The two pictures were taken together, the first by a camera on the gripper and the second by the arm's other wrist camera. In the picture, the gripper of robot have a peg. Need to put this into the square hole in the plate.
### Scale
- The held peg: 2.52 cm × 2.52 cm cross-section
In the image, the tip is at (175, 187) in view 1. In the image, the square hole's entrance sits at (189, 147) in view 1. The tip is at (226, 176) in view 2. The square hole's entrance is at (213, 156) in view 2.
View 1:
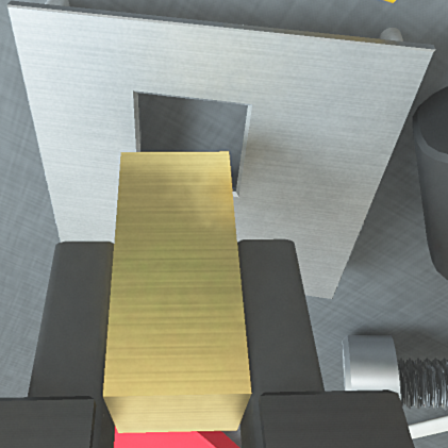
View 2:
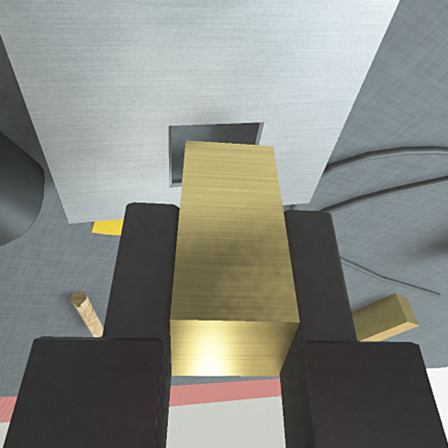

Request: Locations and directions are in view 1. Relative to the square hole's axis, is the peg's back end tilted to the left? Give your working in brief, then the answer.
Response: Tip at (175, 187)
50 mm back along its center line: (177, 379)
If it were straight, that would be at (129, 357)
The difference has a component of 53.1 px to the right
At about 5.19 px/mm, that's 53.1 / 5.19 = 10.2 mm
Its back end leans asin(10.2 / 50) = 12° that way, so its tip points to the left
Answer: no

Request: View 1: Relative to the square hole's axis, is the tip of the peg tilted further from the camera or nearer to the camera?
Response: nearer

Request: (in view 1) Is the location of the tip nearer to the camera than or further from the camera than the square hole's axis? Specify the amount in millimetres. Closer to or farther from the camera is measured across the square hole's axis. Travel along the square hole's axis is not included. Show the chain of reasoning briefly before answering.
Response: View 1: tip at (175, 187), square hole at (189, 147)
View 2: tip at (226, 176), square hole at (213, 156)
Let g be the gap along the axis, d the offset away from view 1's camera, and s the offset to the right in view 1
s ≈ -1.0 mm
In view 1 it looks 10.5 mm out along the axis: 0.59 g + 0.81 d + 0.01 s = 10.5
In view 2 it looks 6.7 mm out along the axis: 0.75 g - 0.6 d - 0.26 s = 6.7
Solving: g = 12.0 mm, d = 4.2 mm
Answer: 4.2 mm further

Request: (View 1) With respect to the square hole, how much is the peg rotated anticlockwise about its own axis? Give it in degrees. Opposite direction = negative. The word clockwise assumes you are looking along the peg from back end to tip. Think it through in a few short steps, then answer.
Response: Across its tip, its midline runs from (125, 188) to (224, 187)
Matched to the square hole, that would run from (125, 187) to (224, 187)
So it's rolled about 1° anticlockwise
Answer: +1

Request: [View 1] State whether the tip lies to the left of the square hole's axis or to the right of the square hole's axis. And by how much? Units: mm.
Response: 1.0 mm left

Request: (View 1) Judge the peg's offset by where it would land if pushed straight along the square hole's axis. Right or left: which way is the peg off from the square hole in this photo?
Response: It's off to the left.
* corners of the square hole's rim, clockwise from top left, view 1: (137, 94), (247, 107), (235, 194), (141, 181)
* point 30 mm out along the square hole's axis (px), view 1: (169, 225)
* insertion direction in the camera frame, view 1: [0.15, -0.72, 0.67]
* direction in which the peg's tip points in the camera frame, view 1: [-0.03, -0.84, 0.55]
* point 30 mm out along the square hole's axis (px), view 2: (230, 233)
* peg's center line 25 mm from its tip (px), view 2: (228, 238)
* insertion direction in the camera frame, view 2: [-0.20, -0.82, 0.53]
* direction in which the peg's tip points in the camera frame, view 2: [-0.04, -0.73, 0.69]
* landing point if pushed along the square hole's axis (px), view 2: (220, 148)
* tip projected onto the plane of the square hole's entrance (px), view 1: (182, 159)

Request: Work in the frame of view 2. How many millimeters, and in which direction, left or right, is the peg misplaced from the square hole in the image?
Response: 2.7 mm, right

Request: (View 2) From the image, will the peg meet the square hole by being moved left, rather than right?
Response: Yes

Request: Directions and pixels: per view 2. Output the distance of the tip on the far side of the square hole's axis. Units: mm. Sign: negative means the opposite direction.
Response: -3.5

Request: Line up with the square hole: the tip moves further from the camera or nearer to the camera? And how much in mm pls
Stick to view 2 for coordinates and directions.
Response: 3.5 mm further

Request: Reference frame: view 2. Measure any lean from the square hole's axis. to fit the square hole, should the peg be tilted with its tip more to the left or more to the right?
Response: left
